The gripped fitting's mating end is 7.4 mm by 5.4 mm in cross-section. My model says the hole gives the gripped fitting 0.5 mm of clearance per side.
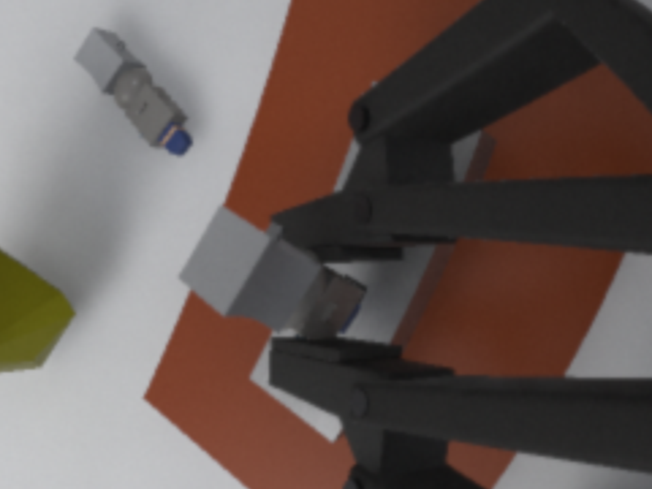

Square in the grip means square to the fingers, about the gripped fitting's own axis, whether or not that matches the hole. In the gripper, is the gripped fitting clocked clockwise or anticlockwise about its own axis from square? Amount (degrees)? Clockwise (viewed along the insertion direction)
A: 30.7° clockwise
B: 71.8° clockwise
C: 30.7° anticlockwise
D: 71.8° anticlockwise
A
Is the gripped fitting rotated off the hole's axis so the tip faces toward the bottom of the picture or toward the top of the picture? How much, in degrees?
15.2° down
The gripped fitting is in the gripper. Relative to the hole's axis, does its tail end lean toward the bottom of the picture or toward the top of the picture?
Up
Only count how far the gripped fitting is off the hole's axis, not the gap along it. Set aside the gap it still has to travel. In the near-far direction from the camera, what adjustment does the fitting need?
Move it farther from the camera.
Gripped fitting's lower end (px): (347, 315)
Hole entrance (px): (349, 296)
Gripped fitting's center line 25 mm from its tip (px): (301, 294)
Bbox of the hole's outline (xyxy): [331, 274, 367, 319]
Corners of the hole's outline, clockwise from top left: (345, 274), (367, 287), (352, 319), (331, 305)
